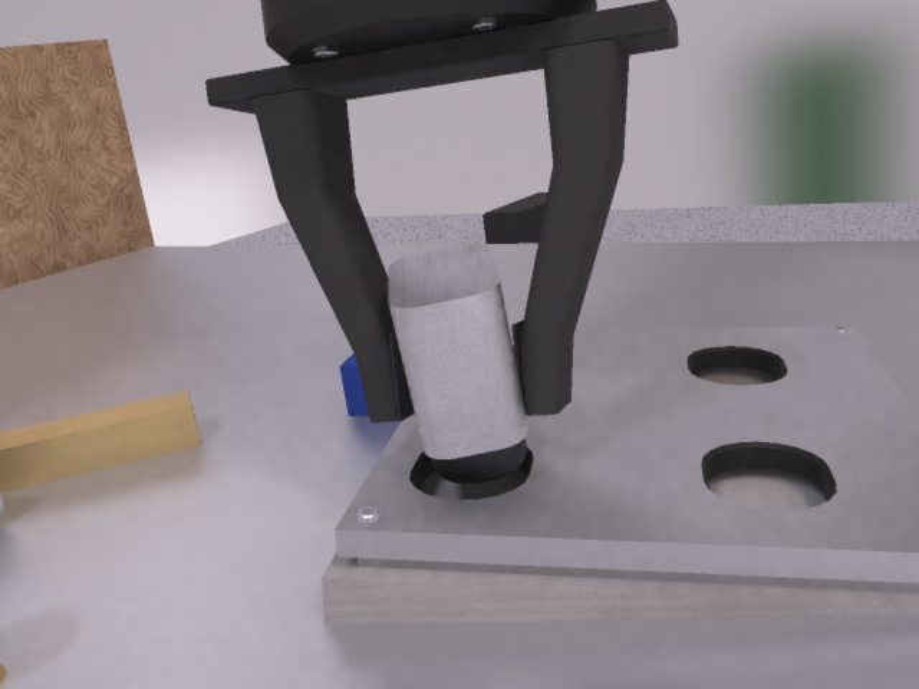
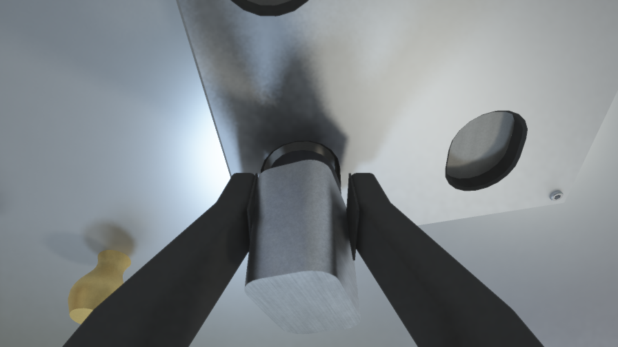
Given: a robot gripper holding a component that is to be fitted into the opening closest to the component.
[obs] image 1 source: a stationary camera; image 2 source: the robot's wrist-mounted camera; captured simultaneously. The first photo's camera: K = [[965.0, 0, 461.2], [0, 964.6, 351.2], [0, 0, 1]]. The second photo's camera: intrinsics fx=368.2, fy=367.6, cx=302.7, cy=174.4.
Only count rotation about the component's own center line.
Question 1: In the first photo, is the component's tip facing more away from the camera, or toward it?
away
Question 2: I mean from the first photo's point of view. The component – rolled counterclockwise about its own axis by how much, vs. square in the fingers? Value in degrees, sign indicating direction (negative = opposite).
19
